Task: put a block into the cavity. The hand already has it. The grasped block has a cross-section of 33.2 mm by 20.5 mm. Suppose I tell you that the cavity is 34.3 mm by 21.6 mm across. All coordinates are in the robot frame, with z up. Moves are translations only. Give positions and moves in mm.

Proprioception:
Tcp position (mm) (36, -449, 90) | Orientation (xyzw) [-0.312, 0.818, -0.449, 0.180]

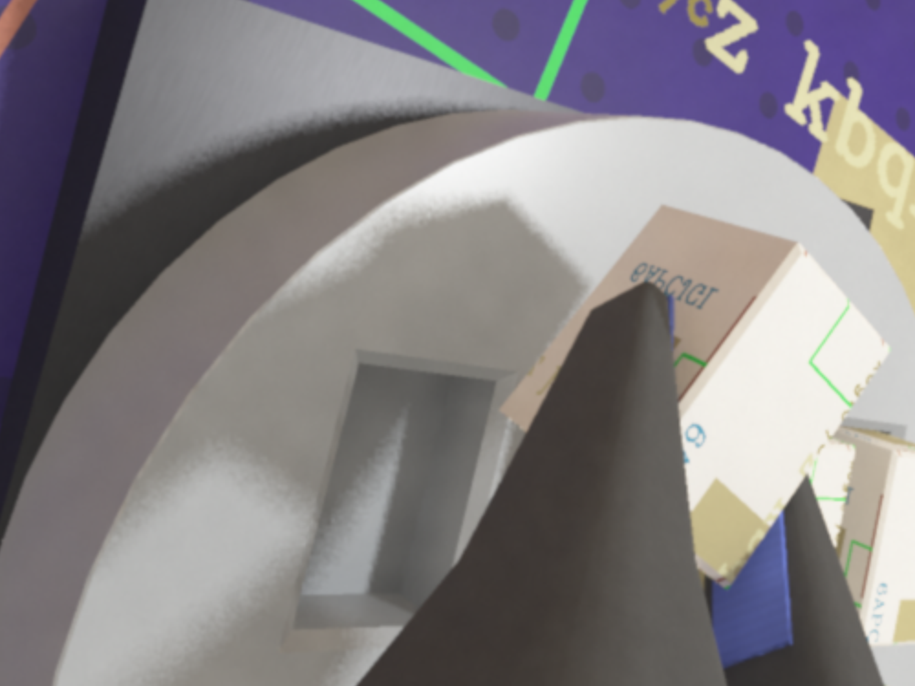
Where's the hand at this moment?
(36, -449, 90)
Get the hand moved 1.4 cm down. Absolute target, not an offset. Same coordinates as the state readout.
(36, -449, 76)
